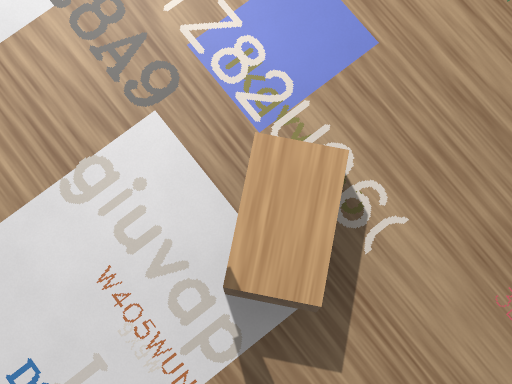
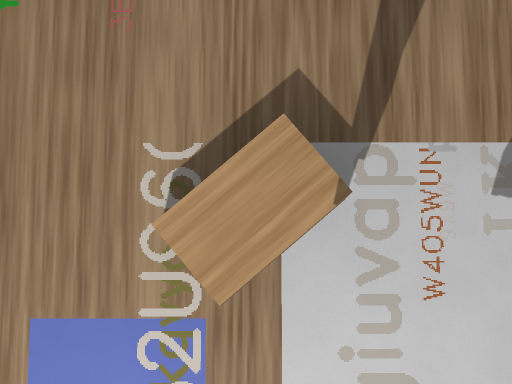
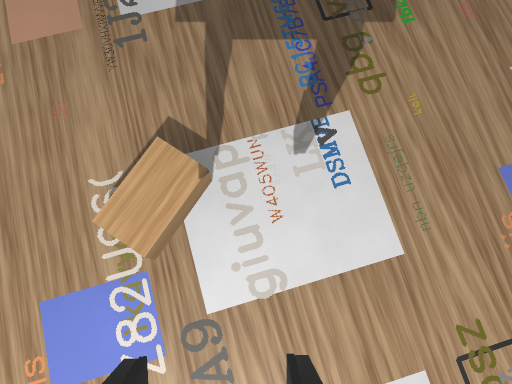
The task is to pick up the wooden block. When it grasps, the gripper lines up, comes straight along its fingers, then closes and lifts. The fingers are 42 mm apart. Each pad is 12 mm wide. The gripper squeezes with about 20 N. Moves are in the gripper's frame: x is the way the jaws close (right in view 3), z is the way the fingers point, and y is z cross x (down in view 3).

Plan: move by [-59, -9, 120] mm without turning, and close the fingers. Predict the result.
It slips out as the fingers close.
